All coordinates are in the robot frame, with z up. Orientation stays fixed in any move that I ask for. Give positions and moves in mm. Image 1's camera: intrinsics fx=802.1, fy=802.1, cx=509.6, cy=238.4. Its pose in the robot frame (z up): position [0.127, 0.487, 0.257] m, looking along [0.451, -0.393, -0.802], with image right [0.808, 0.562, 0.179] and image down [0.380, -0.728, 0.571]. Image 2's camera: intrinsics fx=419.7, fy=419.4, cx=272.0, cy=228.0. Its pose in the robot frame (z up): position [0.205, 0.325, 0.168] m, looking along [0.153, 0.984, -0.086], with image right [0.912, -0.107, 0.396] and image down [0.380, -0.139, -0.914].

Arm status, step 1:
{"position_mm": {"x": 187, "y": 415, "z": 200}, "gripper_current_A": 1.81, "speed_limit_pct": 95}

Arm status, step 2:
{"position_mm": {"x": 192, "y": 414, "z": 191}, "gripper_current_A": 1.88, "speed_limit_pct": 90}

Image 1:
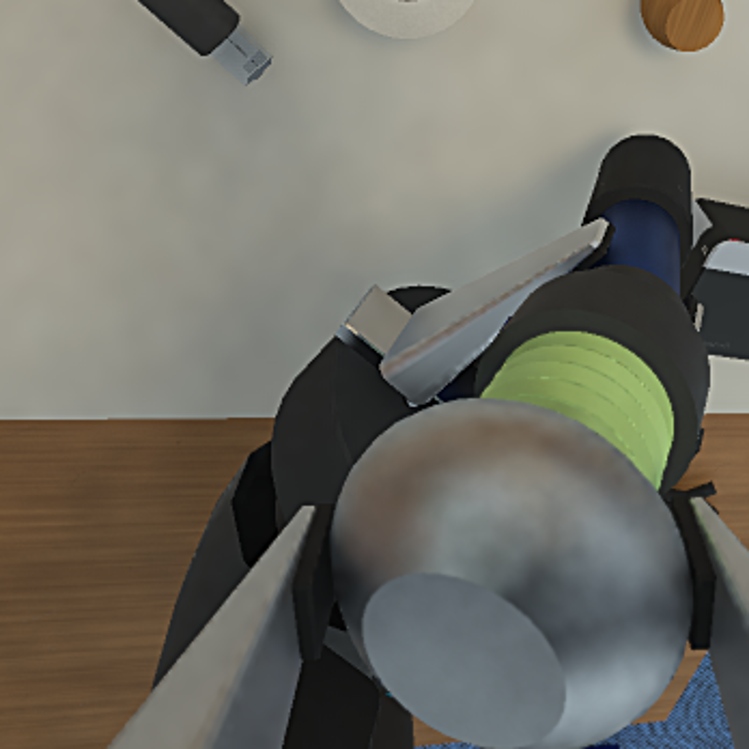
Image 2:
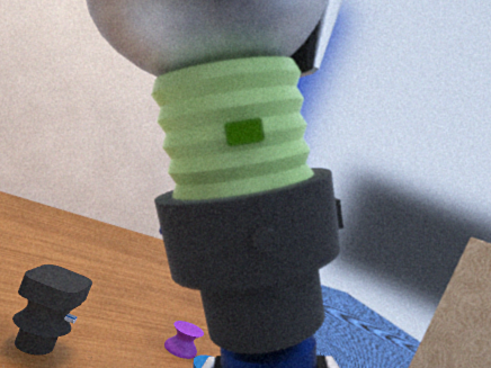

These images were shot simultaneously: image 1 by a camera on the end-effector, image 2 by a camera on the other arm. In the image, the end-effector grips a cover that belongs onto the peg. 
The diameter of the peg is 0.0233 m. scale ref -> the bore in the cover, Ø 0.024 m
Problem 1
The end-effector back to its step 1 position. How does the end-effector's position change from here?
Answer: {"x": -5, "y": 1, "z": 9}
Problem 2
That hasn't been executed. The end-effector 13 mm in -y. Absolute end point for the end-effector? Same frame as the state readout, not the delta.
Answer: {"x": 192, "y": 401, "z": 191}
